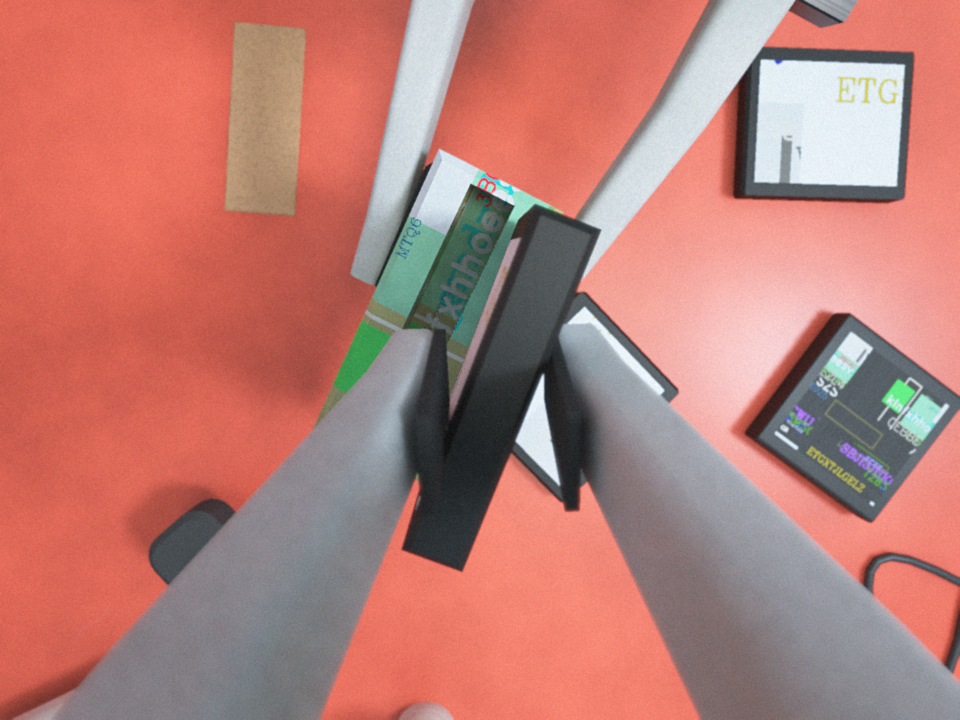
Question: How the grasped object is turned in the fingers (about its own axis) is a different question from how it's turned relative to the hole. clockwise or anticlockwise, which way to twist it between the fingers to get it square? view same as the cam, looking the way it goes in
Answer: anticlockwise

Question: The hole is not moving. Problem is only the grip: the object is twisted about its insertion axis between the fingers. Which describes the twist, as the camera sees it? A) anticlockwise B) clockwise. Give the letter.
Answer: B

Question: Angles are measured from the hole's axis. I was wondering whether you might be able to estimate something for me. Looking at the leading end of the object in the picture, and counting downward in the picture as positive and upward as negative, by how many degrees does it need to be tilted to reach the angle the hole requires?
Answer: -4°

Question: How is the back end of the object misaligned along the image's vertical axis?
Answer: Tilted up

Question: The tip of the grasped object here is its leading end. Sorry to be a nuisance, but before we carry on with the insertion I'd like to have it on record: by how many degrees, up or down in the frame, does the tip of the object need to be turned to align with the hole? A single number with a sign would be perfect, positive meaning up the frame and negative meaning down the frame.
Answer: +4°

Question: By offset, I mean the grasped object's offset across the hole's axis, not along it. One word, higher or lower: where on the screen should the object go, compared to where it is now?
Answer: higher

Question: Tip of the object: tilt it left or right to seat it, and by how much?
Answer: Right by 2°

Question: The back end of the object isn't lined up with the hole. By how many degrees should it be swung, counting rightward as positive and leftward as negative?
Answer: -2°

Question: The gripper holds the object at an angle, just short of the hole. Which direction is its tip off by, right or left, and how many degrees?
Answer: Left, 2 degrees

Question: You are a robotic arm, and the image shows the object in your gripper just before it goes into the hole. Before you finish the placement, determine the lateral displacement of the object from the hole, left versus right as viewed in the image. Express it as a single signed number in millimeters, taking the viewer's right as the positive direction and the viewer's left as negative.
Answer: +14.4 mm

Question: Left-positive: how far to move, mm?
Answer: 14.4 mm

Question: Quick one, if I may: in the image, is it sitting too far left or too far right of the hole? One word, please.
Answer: right

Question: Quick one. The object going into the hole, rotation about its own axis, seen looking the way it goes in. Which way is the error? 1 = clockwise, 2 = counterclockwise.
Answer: 2

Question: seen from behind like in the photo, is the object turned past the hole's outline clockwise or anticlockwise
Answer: anticlockwise

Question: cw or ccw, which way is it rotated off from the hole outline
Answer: ccw
